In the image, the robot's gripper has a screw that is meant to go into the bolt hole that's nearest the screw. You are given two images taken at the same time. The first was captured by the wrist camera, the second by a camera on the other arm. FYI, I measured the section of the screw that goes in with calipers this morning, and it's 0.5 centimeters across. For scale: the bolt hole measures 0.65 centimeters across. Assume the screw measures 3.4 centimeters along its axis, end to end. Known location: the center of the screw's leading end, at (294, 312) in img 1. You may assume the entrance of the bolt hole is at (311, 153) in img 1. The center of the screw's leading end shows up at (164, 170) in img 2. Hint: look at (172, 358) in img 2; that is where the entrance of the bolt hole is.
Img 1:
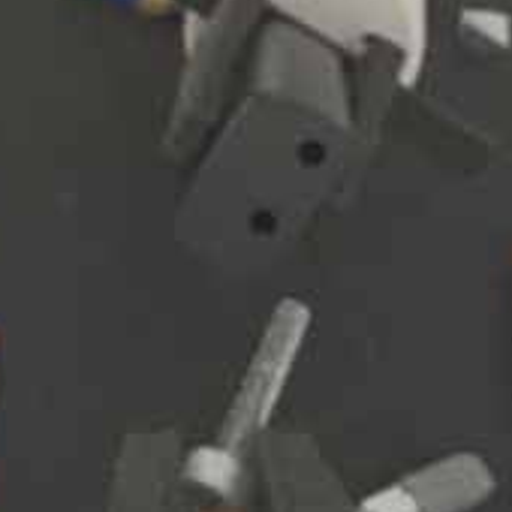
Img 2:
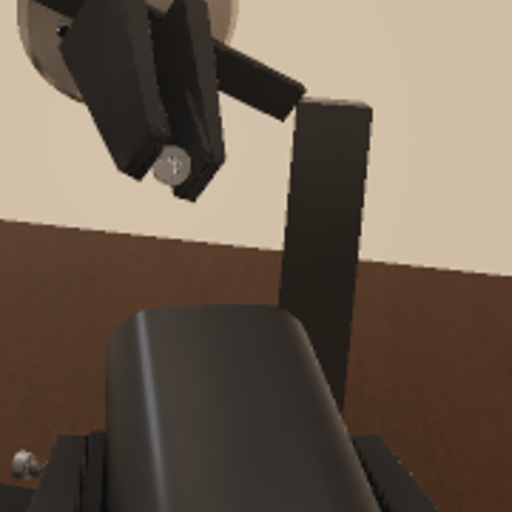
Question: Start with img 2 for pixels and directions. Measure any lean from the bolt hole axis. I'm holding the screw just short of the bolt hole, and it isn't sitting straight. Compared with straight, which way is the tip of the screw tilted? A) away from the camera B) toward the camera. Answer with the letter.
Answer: B
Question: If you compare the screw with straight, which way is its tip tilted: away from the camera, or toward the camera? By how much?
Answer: Toward the camera, 22 degrees
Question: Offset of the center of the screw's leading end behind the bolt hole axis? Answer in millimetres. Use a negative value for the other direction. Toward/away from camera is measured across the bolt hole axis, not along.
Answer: 1.3
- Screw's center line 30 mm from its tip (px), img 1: (220, 480)
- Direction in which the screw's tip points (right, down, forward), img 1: [0.44, -0.55, 0.71]
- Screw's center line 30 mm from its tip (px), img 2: (171, 166)
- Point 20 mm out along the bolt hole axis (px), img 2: (160, 281)
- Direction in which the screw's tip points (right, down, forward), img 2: [-0.08, 0.00, -1.00]
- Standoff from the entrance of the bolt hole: 64.9 mm
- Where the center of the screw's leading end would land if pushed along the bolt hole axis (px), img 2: (205, 360)
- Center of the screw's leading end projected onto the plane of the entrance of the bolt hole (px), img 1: (292, 145)
